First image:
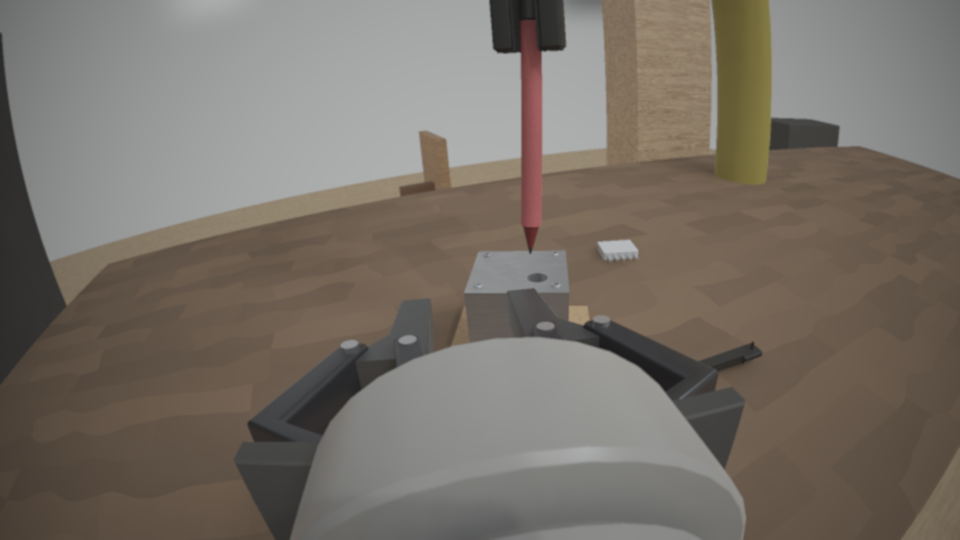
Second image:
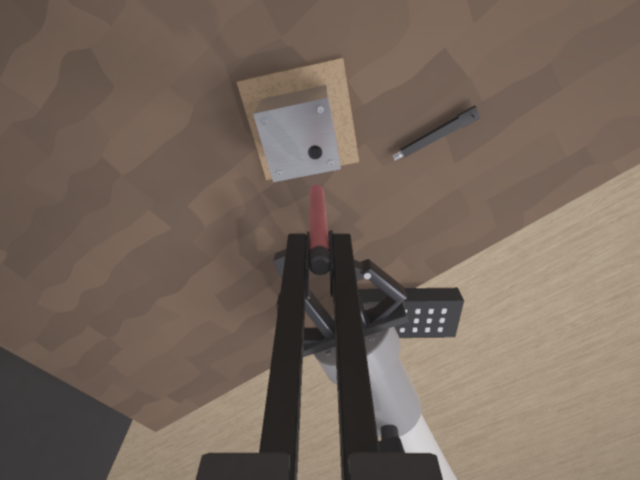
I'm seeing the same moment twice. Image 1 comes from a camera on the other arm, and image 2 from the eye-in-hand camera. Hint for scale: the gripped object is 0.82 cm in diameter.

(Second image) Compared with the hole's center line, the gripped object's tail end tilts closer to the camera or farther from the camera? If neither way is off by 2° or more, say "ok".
Closer
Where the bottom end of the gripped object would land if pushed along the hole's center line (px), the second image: (316, 173)
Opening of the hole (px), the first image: (537, 277)
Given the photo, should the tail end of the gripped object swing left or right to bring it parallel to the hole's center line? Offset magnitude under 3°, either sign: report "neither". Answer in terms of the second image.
neither
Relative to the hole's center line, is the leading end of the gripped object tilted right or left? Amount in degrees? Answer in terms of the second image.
1.0° left
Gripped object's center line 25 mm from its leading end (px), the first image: (531, 192)
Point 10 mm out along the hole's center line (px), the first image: (536, 257)
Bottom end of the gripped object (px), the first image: (530, 253)
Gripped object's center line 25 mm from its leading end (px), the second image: (316, 198)
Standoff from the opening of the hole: 18 mm
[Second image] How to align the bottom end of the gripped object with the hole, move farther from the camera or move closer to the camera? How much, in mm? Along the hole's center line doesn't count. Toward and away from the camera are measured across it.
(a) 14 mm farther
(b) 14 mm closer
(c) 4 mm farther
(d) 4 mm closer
b
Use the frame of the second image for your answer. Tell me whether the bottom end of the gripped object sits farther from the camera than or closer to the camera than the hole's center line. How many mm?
14 mm farther
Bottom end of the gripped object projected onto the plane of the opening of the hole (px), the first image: (531, 292)
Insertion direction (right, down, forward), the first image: [0.08, 0.90, 0.43]
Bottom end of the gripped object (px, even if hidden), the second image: (316, 185)
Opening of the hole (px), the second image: (315, 152)
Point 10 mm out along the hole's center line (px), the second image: (314, 158)
